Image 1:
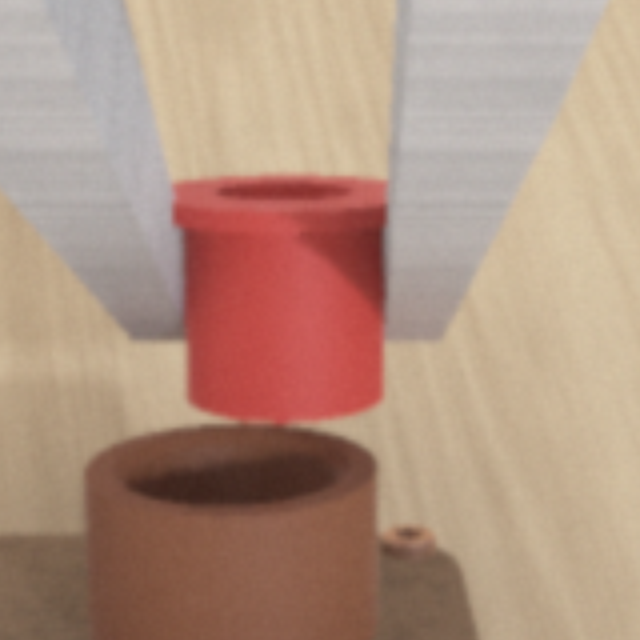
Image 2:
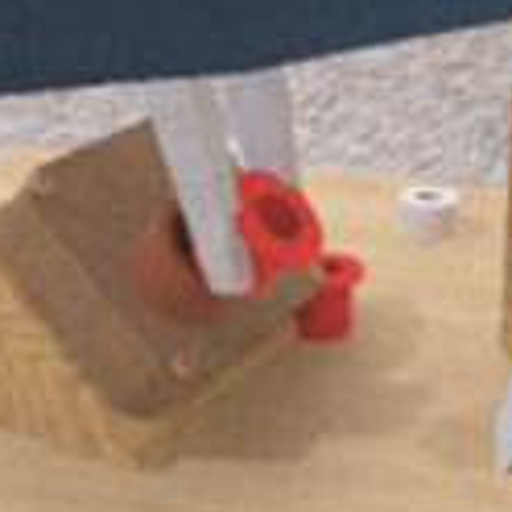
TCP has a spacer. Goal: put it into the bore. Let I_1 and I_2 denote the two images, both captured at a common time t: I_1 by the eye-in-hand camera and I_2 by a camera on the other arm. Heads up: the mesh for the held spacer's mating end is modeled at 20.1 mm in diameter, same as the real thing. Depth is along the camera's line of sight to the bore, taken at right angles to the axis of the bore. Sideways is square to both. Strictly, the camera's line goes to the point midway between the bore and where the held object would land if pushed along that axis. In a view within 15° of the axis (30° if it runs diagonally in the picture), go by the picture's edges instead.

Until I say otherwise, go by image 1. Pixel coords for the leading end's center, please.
(285, 394)
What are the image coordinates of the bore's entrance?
(231, 465)
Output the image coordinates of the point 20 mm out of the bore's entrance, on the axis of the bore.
(228, 263)
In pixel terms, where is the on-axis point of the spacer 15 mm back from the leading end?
(284, 249)
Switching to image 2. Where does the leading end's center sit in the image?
(228, 263)
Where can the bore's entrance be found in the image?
(209, 243)
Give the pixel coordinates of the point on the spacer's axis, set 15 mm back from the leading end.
(263, 229)
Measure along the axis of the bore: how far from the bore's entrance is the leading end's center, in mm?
5.0 mm
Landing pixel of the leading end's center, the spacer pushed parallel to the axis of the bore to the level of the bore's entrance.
(217, 274)
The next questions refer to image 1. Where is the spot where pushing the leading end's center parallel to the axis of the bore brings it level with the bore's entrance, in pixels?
(286, 441)
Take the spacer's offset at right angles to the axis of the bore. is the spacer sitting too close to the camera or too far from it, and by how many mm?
too far from the camera, 7.3 mm
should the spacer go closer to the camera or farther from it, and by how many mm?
closer to the camera, 7.3 mm
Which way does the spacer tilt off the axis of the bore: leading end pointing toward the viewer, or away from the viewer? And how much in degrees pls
0 deg
